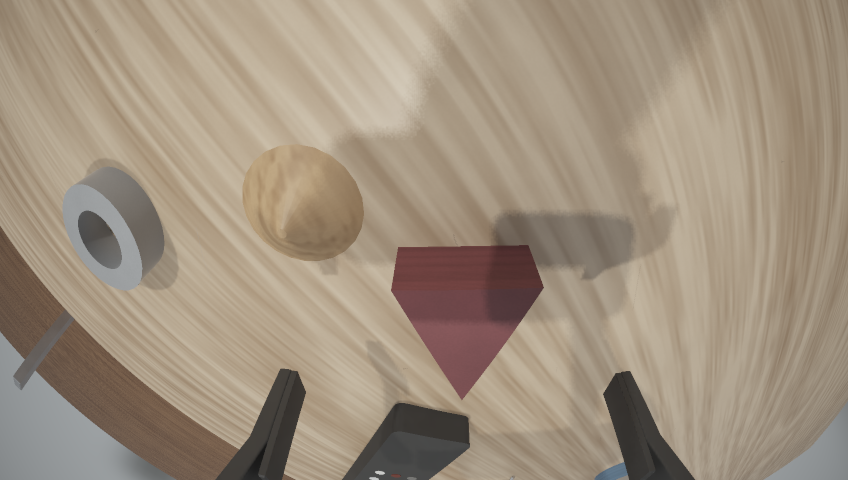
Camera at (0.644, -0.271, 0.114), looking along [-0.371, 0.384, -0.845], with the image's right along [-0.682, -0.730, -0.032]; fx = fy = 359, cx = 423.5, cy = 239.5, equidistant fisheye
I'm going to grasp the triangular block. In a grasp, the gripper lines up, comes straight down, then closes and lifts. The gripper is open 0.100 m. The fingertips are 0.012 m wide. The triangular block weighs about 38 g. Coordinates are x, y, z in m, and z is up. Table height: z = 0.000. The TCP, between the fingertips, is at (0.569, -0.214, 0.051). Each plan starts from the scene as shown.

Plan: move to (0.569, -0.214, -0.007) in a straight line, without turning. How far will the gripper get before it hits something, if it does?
About 0.052 m

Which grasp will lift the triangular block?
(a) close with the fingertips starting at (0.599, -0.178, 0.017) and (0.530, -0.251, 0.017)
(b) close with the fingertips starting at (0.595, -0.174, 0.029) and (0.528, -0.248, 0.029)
(a)

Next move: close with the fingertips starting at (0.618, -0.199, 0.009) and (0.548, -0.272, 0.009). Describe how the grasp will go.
A finger hits the cone on the way in.

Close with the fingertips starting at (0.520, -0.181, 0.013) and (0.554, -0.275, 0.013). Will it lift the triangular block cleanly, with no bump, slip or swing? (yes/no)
no

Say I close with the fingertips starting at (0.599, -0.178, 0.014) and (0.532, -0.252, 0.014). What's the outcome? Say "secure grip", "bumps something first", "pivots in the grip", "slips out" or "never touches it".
secure grip

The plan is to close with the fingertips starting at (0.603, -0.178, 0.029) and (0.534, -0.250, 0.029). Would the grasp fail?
Yes
